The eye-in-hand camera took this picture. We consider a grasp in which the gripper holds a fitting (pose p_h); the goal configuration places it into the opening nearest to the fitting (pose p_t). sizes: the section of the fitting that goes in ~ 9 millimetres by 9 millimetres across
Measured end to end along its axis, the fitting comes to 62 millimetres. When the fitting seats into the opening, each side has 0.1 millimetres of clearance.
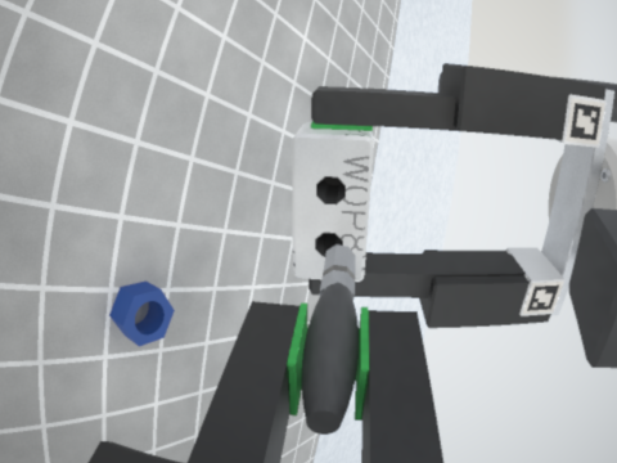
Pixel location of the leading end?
[340, 257]

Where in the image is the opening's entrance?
[329, 245]

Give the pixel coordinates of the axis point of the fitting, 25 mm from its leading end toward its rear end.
[335, 305]

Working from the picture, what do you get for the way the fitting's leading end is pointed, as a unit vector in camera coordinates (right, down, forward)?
[0.07, -0.33, 0.94]

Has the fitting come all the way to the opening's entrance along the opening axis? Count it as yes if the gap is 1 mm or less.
no

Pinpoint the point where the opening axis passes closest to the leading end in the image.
[327, 257]

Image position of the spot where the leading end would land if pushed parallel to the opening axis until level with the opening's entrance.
[341, 245]

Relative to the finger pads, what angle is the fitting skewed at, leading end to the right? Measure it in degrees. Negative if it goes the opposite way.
0

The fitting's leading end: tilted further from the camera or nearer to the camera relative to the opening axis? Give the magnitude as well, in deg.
0°

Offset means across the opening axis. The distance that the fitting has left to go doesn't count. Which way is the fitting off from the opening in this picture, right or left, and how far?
Right, 4 mm

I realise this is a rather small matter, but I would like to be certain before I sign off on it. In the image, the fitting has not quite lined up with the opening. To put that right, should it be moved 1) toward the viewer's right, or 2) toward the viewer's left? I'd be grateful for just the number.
2
